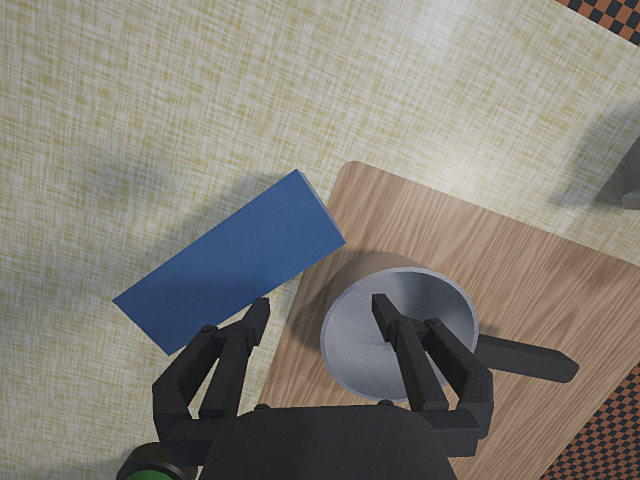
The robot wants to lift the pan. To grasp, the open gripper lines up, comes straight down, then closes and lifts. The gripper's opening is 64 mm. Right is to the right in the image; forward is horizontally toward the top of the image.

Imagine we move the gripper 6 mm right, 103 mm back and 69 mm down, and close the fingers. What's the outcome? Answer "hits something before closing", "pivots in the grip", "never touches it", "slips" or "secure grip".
hits something before closing

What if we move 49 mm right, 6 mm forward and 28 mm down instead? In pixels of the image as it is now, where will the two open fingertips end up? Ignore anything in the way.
[342, 277] and [428, 275]

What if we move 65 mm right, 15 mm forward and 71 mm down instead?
[354, 249] and [423, 246]

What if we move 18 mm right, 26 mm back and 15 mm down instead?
[301, 326] and [389, 323]
